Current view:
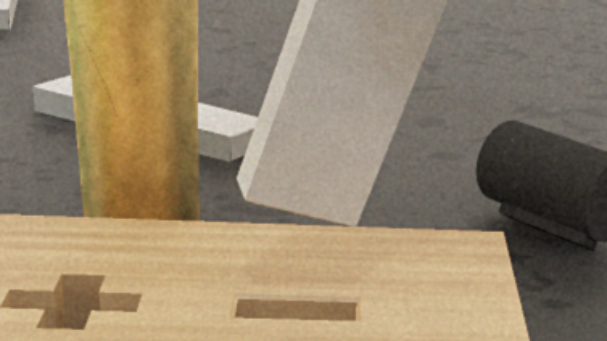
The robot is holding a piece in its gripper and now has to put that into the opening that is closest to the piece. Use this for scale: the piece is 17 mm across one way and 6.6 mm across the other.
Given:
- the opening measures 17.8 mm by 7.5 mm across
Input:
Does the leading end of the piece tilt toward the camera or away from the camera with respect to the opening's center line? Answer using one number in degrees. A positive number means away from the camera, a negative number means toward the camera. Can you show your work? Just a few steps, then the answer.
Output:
If it were straight, the piece would be seen about 70° from end-on
It's seen about 68° from end-on
Its rear end leans 70 - 68 = 2° toward the camera, so its leading end points away from the camera
Answer: 2
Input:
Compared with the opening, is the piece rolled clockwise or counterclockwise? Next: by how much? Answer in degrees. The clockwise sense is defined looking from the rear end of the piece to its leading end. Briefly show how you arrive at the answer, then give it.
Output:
Across its leading end, its midline runs from [240, 191] to [350, 217]
Matched to the opening, that would run from [239, 184] to [351, 224]
So it's rolled about 15° counterclockwise
Answer: counterclockwise, 15 degrees
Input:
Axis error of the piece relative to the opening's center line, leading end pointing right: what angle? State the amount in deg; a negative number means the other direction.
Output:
-19
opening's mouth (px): [296, 307]
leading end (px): [296, 204]
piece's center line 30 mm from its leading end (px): [369, 10]
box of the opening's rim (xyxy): [233, 295, 356, 319]
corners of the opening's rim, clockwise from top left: [237, 295], [356, 298], [356, 319], [233, 316]
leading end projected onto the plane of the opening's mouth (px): [295, 306]
